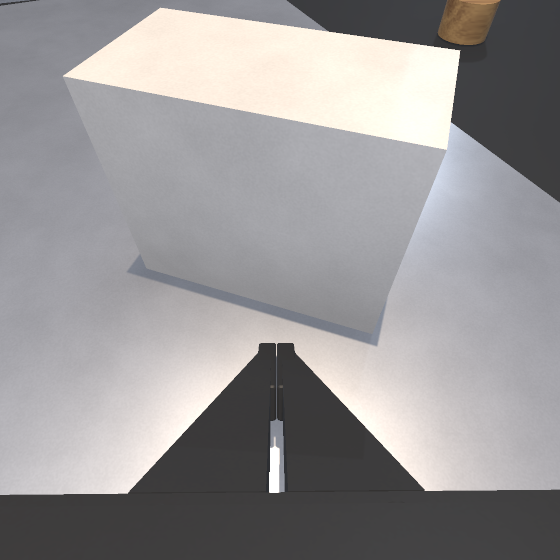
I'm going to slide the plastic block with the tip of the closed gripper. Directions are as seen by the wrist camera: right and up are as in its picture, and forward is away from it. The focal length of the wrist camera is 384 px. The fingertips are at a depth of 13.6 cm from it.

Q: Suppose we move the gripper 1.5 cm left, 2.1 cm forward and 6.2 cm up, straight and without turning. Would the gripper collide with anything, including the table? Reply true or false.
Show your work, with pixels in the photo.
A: Path of the gripper's tip: [276, 356] to [239, 194]
Height above the table: 0.5 cm to 2.5 cm
After 2.4 cm, a finger hits the plastic block at [276, 282].
Answer: true

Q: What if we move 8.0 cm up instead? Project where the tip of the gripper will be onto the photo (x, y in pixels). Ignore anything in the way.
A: [276, 131]
